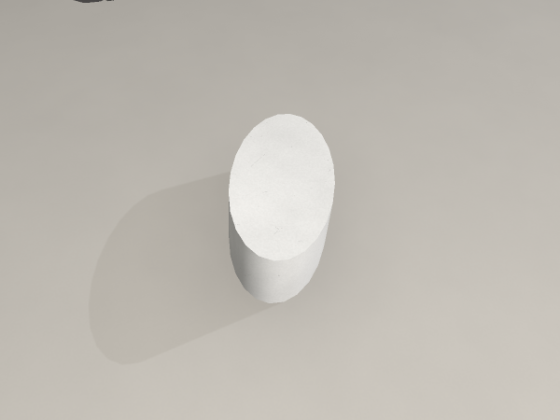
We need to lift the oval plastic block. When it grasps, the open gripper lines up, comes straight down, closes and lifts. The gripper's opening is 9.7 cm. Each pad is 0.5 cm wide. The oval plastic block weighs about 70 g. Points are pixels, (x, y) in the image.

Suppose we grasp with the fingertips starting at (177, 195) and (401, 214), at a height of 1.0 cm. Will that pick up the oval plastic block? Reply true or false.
true
